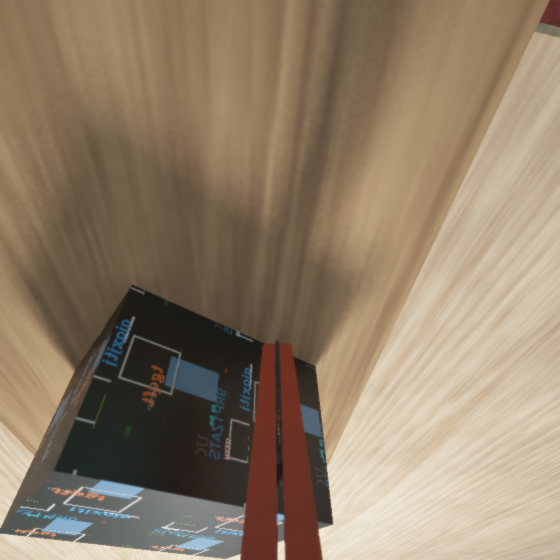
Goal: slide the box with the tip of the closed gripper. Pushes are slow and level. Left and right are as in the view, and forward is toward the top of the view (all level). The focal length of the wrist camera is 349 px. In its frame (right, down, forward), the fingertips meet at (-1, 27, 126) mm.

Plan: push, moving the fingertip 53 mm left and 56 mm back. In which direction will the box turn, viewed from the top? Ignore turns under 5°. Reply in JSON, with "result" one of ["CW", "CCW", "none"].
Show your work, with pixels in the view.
The push goes from (277, 355) to (164, 428).
In the view, it goes mostly left.
The center of mass is at (183, 435). Projected to the push's height, it's at (184, 429).
The push's line passes above the center of mass.
Pushing left, above the center of mass, turns it counterclockwise.
Answer: {"result": "CCW"}
